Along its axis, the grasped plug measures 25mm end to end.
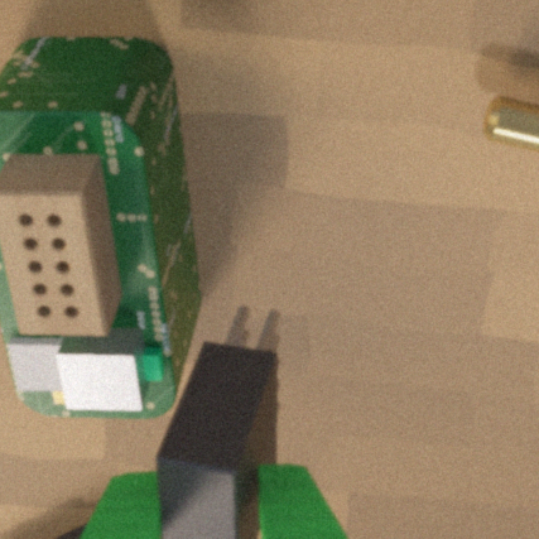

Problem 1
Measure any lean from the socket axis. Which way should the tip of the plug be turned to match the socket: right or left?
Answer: Left
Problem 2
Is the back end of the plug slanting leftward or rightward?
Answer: It slants leftward.
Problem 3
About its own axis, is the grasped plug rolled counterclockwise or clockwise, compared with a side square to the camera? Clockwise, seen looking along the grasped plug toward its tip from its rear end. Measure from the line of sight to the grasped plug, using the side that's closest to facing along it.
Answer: counterclockwise
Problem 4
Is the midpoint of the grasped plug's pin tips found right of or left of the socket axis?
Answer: right
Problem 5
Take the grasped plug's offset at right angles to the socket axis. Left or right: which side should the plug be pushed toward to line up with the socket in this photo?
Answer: left
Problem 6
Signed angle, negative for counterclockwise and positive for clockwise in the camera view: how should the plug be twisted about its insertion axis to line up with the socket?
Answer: -4.1°
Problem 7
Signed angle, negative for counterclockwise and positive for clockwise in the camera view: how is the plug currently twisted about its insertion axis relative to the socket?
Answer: 4.1°
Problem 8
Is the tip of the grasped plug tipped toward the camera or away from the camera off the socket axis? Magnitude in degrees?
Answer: 4.3° toward
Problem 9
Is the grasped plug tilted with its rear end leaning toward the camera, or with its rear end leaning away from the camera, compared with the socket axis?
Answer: away
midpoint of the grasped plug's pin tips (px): (259, 358)
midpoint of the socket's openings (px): (49, 267)
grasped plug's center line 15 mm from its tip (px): (225, 455)
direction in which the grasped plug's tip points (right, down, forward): [0.20, -0.54, 0.82]
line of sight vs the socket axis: 40.2°
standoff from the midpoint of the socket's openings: 12 mm
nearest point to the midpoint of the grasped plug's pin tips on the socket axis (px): (20, 329)
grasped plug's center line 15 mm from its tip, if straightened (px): (241, 452)
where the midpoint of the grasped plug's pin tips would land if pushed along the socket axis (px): (272, 293)
